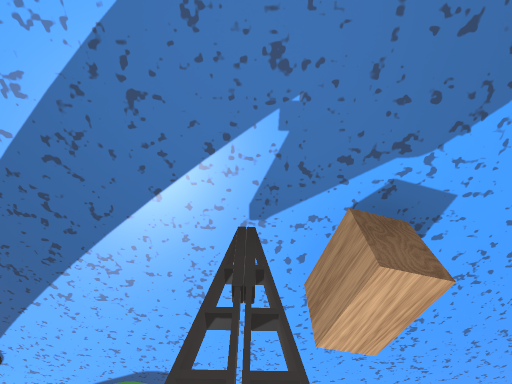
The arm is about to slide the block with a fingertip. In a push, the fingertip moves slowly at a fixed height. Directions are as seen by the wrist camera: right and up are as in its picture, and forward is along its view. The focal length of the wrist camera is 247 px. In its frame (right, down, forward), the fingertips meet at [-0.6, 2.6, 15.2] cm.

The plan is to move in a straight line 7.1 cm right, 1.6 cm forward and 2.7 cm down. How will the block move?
It slides along with almost no turn.

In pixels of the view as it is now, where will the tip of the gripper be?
[351, 270]

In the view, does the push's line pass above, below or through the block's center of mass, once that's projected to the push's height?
Through it

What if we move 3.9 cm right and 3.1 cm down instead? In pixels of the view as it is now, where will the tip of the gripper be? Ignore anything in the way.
[309, 286]

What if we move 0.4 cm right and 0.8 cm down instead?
[253, 247]
